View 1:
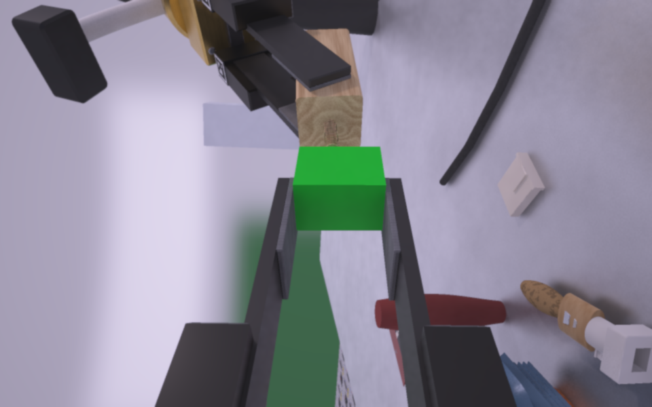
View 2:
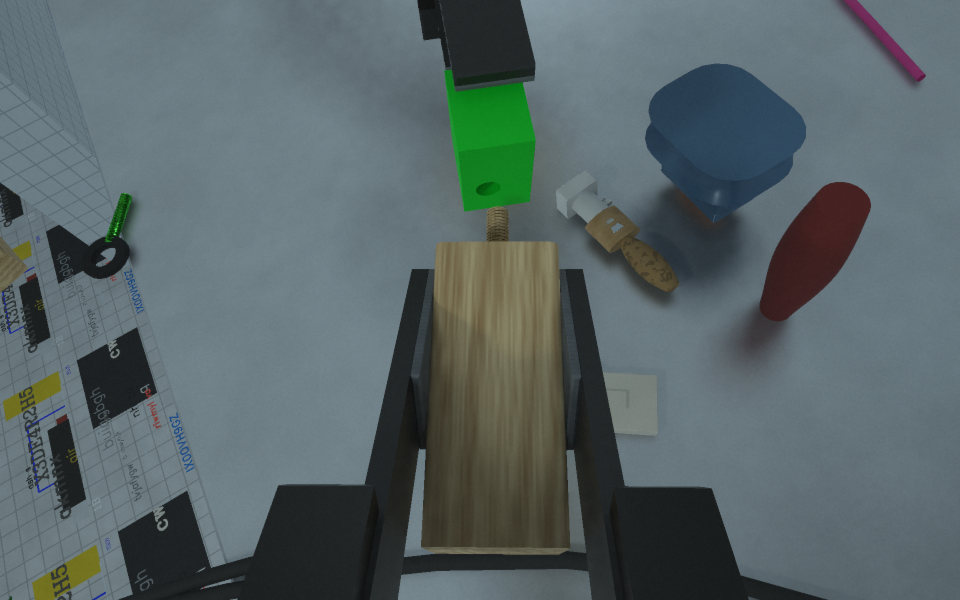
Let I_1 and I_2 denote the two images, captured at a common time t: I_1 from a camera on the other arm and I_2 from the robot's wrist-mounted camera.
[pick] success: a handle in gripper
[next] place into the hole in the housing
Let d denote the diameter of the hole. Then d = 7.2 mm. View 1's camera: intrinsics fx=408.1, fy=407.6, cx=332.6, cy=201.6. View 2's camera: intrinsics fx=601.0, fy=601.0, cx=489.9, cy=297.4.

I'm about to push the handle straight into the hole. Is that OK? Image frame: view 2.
No. Tilt the handle's back end 9.4° right and 5.3° away from the camera, pivoting on its tip. Move the handle 1.4 mm left and 7.7 mm away from the camera. Then push it straight in.
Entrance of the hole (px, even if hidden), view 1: [351, 163]
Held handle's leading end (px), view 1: [332, 149]
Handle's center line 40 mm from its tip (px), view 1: [327, 97]
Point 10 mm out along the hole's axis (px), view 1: [350, 150]
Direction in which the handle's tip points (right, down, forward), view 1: [0.06, 0.73, -0.68]
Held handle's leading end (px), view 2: [497, 212]
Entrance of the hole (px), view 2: [488, 189]
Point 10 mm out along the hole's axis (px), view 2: [494, 219]
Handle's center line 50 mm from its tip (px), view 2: [496, 393]
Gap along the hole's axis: 12.2 mm
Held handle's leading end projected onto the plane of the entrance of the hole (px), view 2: [490, 173]
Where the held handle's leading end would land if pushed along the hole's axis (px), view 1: [331, 164]

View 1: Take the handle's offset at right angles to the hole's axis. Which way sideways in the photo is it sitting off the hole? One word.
left
